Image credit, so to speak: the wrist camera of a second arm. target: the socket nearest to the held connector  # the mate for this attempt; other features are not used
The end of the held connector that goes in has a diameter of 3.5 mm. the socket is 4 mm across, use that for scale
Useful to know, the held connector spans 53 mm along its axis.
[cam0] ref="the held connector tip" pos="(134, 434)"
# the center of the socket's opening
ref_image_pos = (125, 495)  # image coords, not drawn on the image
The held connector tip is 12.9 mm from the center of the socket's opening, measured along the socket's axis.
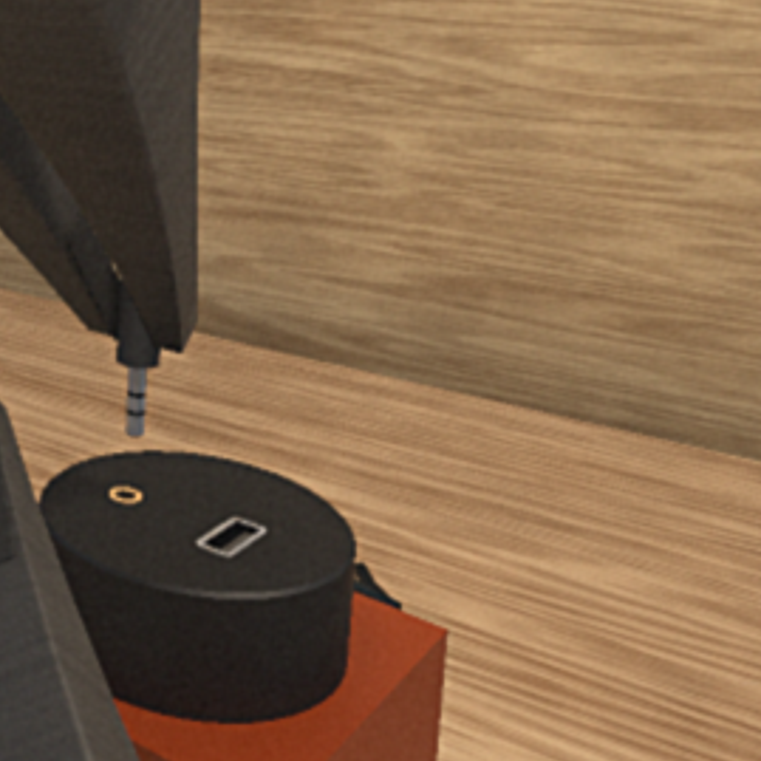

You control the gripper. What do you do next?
Shift the held connector 1.1 mm left and 2.2 mm to the far side. Then push it straight in.
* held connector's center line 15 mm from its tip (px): (138, 356)
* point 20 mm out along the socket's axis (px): (130, 393)
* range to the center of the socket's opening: 23.4 cm
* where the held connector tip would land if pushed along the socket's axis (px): (131, 500)
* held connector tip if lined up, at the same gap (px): (128, 429)
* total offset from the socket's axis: 2.4 mm
